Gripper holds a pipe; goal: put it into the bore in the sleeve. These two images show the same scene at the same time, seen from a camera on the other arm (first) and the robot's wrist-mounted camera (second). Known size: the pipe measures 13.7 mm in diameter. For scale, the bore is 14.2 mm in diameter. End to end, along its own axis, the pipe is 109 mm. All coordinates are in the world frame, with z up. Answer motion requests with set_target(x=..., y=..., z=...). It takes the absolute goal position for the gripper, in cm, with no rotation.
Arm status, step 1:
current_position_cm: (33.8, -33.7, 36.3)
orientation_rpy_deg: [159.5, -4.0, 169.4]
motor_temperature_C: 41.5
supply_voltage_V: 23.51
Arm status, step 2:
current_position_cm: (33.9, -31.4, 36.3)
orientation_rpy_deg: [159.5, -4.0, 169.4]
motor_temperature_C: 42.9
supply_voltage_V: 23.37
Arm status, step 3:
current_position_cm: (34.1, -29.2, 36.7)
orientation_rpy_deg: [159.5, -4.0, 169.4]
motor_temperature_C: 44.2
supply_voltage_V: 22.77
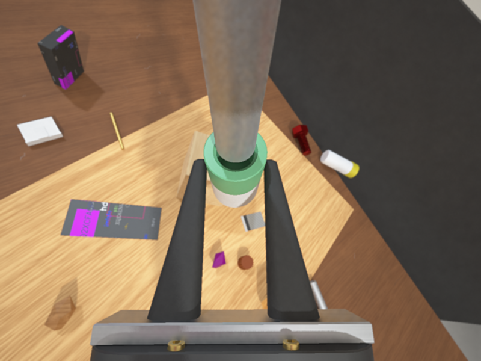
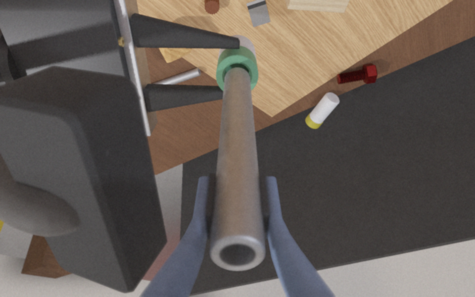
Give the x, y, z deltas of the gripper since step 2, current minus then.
(0.2, 2.2, 0.4)
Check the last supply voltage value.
22.77 V
